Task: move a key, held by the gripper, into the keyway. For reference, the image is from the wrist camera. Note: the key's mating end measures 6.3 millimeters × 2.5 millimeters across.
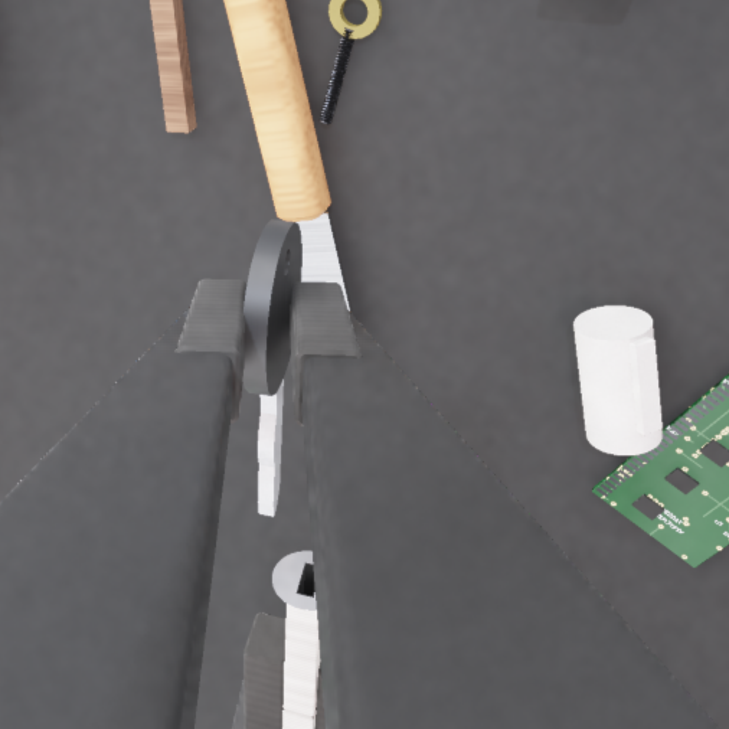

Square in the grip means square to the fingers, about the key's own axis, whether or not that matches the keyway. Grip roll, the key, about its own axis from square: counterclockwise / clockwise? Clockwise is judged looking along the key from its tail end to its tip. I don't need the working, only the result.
clockwise
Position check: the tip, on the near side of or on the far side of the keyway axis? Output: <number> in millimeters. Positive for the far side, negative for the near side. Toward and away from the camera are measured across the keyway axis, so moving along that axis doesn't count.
5
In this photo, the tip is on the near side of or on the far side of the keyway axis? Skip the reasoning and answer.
far side
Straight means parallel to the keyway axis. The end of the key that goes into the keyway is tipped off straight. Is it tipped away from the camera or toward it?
toward
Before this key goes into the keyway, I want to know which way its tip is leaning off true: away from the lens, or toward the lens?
Toward the lens
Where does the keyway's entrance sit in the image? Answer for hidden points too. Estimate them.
(309,579)
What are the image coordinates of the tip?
(267,511)
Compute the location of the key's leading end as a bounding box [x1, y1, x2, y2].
[259, 506, 276, 516]
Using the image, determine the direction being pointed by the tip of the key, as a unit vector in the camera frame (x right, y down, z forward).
[-0.01, 0.92, 0.40]
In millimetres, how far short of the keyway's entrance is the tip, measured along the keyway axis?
10 mm
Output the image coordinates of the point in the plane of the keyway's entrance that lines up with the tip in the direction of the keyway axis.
(266,554)
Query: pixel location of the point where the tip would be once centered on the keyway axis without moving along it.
(311,536)
